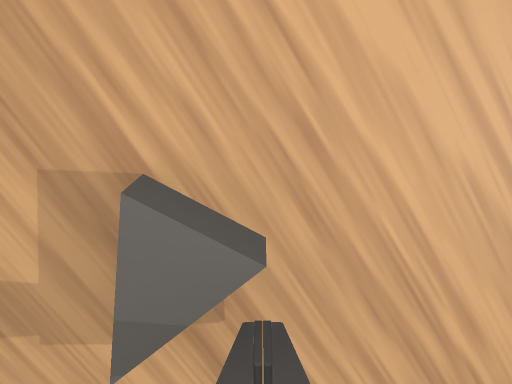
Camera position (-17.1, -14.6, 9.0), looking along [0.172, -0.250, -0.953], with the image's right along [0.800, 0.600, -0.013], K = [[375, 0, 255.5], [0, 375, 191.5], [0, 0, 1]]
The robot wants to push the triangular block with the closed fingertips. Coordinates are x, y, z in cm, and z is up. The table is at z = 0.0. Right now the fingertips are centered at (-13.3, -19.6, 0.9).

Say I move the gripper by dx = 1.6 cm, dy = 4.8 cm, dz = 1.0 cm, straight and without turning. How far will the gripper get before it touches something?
All the way

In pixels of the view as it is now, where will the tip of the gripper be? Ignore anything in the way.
(465, 245)

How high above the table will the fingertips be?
1.9 cm

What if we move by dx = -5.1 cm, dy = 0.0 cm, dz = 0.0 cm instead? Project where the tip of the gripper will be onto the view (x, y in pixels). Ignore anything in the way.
(88, 220)
